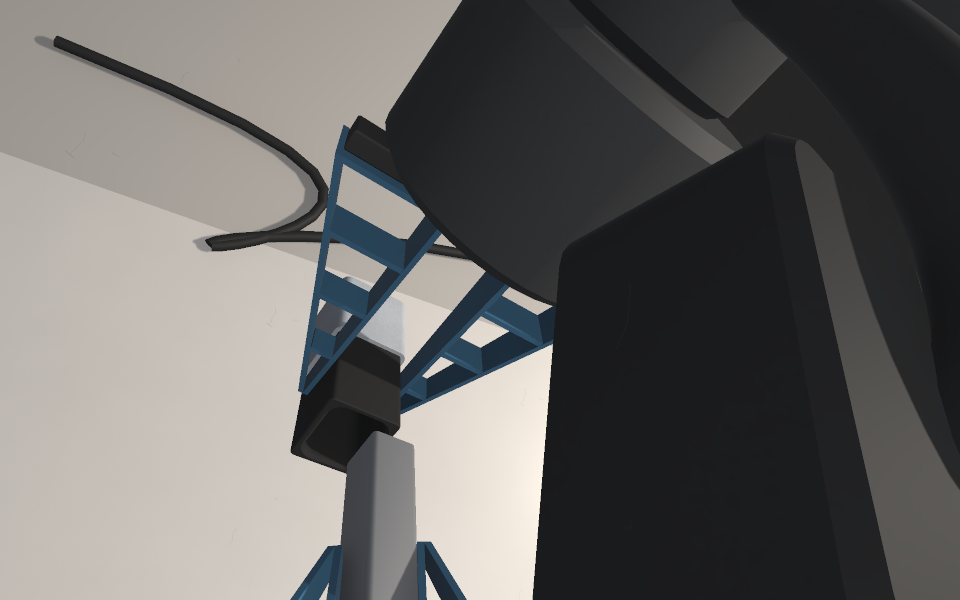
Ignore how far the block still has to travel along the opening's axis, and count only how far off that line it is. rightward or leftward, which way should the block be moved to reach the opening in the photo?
leftward
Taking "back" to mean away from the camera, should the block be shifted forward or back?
back
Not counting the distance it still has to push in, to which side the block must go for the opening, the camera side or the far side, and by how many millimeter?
To the far side, 12 mm.
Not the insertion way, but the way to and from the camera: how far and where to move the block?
12 mm farther from the camera
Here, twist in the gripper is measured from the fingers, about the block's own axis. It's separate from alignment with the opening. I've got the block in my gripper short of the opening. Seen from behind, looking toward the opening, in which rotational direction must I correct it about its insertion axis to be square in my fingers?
Counter-clockwise
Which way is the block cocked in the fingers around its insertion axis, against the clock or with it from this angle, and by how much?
With the clock, 31°
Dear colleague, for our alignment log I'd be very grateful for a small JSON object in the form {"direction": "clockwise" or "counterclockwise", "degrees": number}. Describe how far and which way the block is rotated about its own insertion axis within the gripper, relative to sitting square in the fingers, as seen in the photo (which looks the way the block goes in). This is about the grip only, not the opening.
{"direction": "clockwise", "degrees": 31}
